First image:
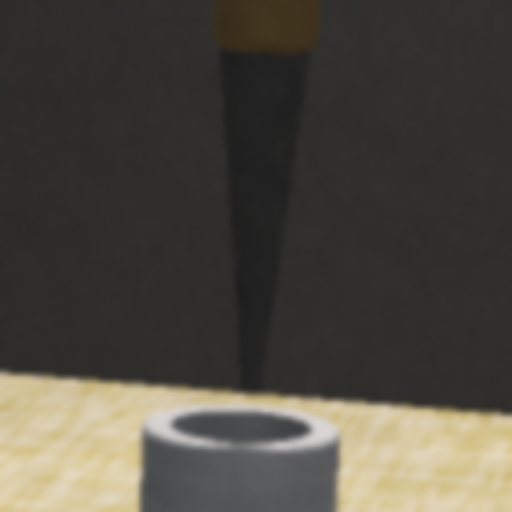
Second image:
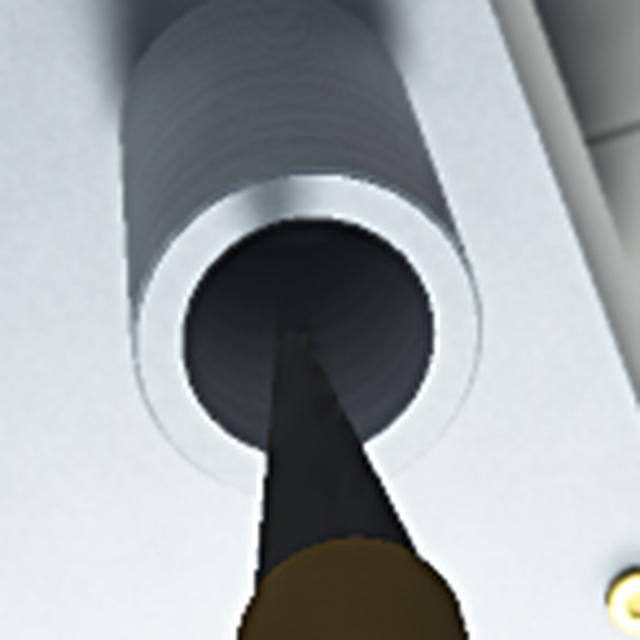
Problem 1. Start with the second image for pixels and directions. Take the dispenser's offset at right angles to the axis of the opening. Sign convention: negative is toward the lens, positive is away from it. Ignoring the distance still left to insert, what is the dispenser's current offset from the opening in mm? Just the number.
-1

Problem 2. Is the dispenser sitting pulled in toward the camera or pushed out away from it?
Pulled in toward the camera, 1 mm.

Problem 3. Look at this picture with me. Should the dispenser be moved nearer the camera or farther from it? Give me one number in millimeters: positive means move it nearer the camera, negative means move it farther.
-1 mm

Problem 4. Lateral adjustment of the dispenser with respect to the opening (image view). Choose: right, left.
Right

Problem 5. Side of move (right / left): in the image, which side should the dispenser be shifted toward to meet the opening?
Right
